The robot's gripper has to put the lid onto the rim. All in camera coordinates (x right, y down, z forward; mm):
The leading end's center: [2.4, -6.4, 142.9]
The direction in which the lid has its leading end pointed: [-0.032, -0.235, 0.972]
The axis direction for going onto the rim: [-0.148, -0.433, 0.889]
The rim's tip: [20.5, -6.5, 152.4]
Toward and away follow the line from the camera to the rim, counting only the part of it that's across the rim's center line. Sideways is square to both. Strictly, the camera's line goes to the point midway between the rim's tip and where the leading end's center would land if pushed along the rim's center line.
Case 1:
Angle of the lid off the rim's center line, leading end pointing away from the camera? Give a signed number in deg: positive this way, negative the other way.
14
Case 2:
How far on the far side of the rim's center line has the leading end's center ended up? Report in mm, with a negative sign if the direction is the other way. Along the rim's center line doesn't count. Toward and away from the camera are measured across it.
-13
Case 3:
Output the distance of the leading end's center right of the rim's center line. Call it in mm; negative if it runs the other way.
-15
